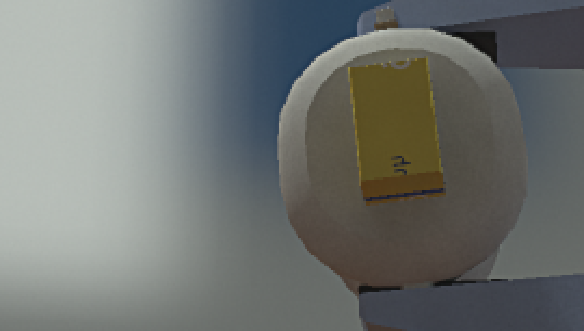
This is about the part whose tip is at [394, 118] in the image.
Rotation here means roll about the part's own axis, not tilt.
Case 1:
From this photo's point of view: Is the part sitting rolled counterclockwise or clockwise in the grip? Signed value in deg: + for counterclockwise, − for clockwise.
4.9

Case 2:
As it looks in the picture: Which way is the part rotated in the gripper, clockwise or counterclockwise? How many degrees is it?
counterclockwise, 4.9°

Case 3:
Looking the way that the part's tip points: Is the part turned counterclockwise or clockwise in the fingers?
clockwise
